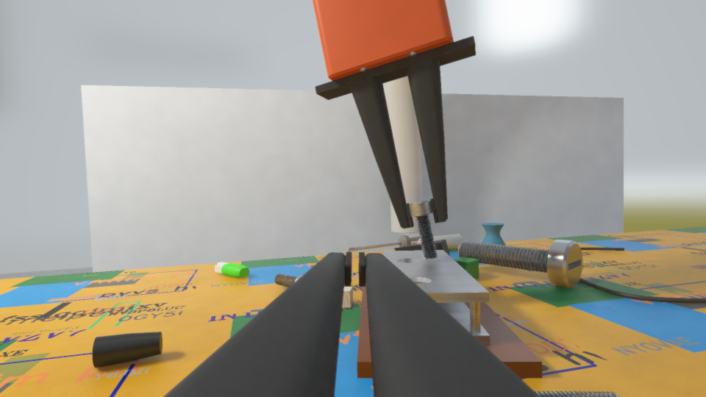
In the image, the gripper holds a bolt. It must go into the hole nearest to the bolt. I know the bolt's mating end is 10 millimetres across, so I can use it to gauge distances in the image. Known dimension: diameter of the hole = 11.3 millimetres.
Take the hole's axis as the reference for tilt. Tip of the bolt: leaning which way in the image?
Right
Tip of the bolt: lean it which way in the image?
Left
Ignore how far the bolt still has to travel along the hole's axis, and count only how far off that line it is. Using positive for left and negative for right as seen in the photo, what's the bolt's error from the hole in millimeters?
-16 mm
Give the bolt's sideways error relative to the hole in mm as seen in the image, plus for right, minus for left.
+16 mm
